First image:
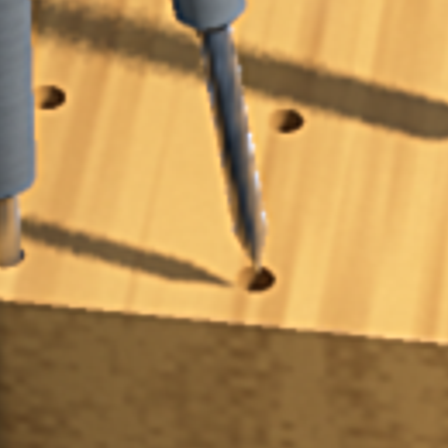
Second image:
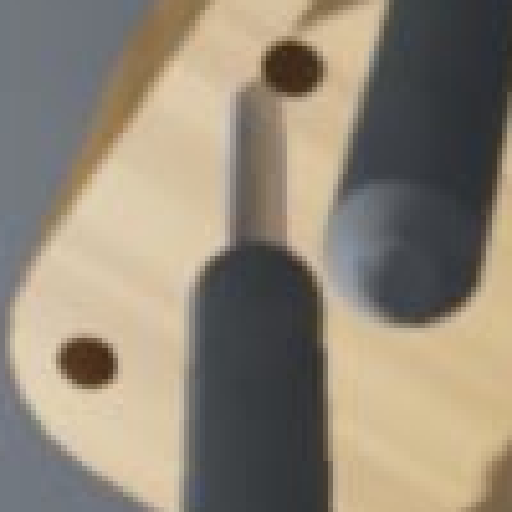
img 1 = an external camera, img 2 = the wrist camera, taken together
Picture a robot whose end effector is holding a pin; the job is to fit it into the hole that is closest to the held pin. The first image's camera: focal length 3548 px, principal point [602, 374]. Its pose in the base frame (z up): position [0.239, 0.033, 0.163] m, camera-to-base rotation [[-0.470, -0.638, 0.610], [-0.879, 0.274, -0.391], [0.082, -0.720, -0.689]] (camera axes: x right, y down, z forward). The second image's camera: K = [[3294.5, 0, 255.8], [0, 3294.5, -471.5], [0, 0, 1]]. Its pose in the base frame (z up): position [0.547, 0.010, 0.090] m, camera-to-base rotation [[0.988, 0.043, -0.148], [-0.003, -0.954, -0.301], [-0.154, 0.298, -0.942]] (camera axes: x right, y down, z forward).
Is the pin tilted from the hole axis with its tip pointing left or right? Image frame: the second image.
left
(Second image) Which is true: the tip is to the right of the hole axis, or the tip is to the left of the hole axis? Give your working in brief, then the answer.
Tip at [256, 80], hole at [292, 68]
Gap along the axis ≈ 3.3 mm
Pushed straight in, it lands at [263, 58]
Its miss has a component of 30.6 px left
Scale that way ≈ 14.21 px/mm
Offset = 30.6 / 14.21 = 2.2 mm
=> left
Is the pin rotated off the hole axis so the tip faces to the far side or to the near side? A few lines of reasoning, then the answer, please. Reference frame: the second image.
Tip at [256, 80]
50 mm back along its center line: [256, 412]
If it were straight, that would be at [116, 492]
The difference has a component of 111.6 px to the near side
At about 15.53 px/mm, that's 111.6 / 15.53 = 7.2 mm
Its tail end leans asin(7.2 / 50) = 8° that way, so its tip points to the far side
=> far side
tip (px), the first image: [257, 270]
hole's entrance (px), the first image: [255, 279]
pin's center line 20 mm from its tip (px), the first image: [232, 129]
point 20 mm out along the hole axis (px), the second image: [248, 208]
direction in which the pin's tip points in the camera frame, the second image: [0.00, -0.20, 0.98]
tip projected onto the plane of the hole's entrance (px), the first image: [257, 291]
